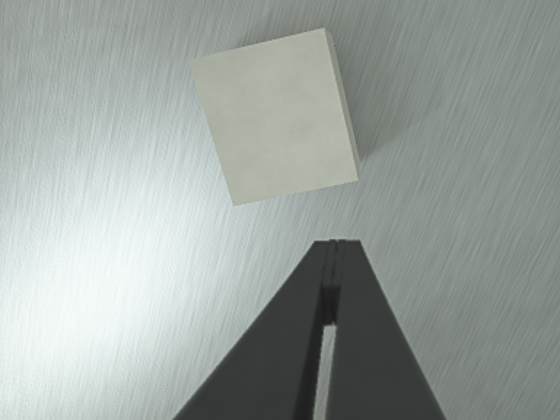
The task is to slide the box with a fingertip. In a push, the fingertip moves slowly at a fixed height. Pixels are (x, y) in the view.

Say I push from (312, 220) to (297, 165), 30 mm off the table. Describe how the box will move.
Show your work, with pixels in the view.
In the view, it goes mostly up.
The center of mass is at (284, 117).
The push's line passes through the center of mass.
Pushing up, through the center of mass, slides it with almost no turn.
Answer: It slides along with almost no turn.
